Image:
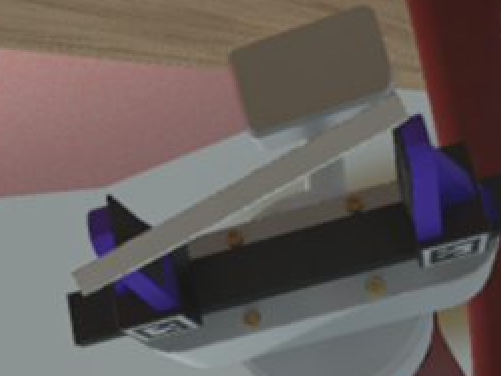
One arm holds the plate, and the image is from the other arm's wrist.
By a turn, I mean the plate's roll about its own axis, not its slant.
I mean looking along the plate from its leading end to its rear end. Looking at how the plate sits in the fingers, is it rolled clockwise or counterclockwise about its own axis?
counterclockwise
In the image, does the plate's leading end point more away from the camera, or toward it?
toward
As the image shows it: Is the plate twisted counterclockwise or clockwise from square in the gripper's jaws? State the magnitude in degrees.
12° counterclockwise
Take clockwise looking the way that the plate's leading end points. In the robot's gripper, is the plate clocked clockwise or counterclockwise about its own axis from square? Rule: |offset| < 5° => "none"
clockwise
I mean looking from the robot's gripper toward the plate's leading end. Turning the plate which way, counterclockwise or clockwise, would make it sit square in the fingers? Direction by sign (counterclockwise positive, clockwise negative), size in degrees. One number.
12
